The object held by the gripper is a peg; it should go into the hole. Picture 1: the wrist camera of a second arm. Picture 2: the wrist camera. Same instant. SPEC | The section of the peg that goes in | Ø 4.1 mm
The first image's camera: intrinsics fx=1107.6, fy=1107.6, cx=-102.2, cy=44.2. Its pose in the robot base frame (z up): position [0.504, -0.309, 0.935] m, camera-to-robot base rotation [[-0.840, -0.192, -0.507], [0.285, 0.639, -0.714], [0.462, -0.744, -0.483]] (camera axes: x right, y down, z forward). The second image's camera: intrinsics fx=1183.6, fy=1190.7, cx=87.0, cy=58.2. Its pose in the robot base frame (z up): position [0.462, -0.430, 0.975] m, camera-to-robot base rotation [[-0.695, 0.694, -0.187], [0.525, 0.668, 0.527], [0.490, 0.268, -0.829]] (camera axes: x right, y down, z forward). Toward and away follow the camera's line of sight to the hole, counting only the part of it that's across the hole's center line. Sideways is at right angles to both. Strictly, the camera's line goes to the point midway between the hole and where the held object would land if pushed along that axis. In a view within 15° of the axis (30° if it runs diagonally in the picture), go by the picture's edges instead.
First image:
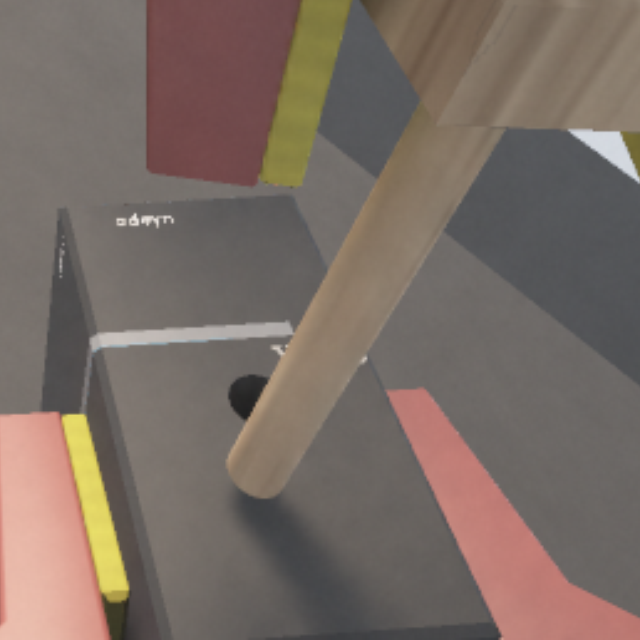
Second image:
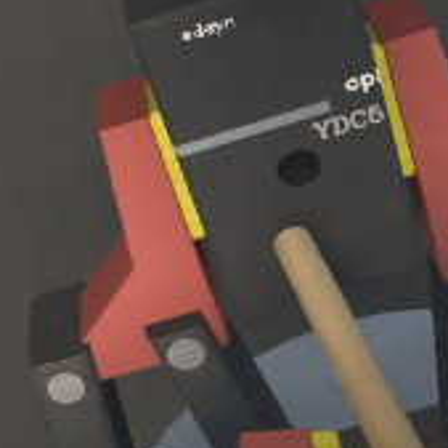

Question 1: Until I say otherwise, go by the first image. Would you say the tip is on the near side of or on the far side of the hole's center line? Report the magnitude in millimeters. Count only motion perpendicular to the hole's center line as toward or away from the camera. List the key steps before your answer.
The first image: tip at (254, 472), hole at (259, 400)
The second image: tip at (291, 240), hole at (299, 168)
Let g be the gap along the axis, d the offset away from the first image's camera, and s the offset to the right in the first image
s ≈ 1.1 mm
In the first image it looks -4.9 mm out along the axis: 0.61 g + 0.79 d - 0.01 s = -4.9
In the second image it looks 7.0 mm out along the axis: 0.62 g - 0.66 d + 0.42 s = 7.0
Solving: g = 2.2 mm, d = -7.9 mm
Answer: near side, 7.9 mm
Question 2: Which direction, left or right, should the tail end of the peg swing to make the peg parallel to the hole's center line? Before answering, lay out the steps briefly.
Tip at (254, 472)
30 mm back along its center line: (422, 183)
If it were straight, that would be at (348, 168)
The difference has a component of 76.1 px right
At about 20.11 px/mm, that's 76.1 / 20.11 = 3.8 mm
Its tail end leans asin(3.8 / 30) = 7° that way, so its tip points left
Answer: left
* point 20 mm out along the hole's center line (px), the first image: (311, 221)
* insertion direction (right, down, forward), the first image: [0.02, 0.79, 0.61]
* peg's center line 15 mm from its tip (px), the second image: (342, 340)
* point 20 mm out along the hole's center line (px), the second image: (344, 299)
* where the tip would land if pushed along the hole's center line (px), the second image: (287, 227)
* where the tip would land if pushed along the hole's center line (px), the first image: (249, 489)
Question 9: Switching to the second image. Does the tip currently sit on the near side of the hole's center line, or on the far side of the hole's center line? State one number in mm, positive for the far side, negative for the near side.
7.3
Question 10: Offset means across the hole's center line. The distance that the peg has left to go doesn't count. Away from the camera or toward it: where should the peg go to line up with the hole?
Toward it
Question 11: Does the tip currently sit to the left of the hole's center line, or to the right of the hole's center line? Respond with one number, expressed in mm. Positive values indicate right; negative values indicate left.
-3.1
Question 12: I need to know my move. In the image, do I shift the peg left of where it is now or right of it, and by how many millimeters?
Right of it, 3.1 mm
